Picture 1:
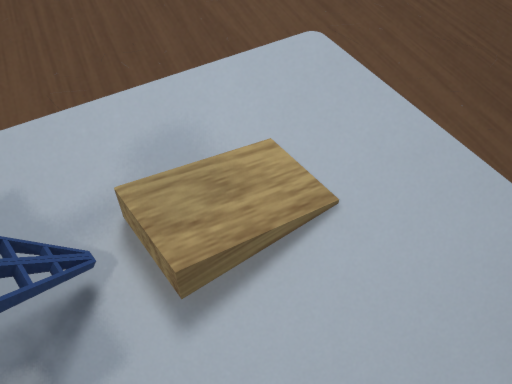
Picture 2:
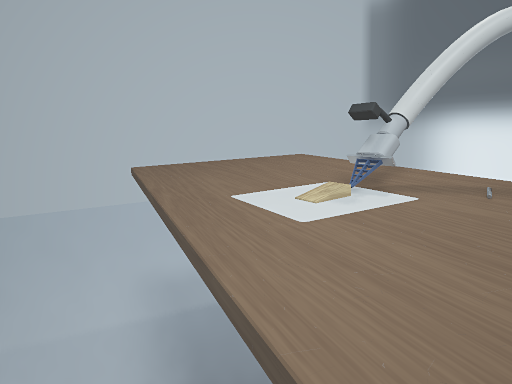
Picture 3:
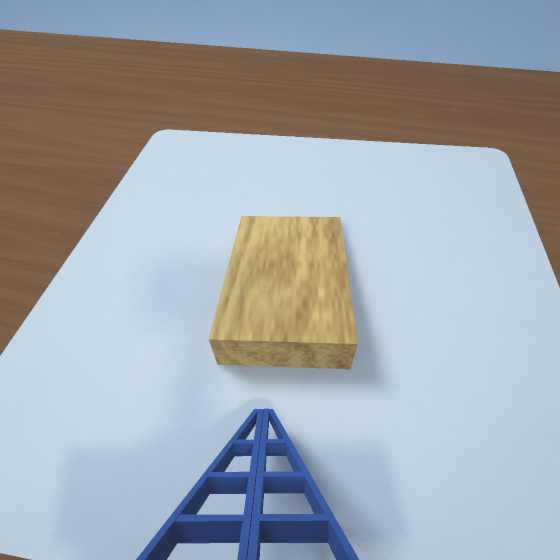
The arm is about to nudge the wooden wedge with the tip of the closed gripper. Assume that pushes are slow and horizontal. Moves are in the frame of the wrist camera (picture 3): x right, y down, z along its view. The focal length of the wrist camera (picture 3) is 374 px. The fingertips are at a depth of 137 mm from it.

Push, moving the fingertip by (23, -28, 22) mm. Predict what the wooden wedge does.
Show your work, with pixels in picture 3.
The push goes from (263, 413) to (319, 328).
In picture 3, it goes mostly up.
The center of mass is at (286, 292). Projected to the push's height, it's at (286, 287).
The push's line passes right of the center of mass.
Pushing up, right of the center of mass, turns it counterclockwise.
Answer: It slides, and turns counterclockwise by about 10° (seen from above).

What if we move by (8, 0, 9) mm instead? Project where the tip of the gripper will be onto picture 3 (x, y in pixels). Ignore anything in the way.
(285, 405)

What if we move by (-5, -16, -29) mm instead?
(243, 394)

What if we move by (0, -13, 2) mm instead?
(263, 378)

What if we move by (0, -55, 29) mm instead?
(266, 265)

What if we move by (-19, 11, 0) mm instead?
(212, 442)

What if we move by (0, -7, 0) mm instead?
(263, 394)
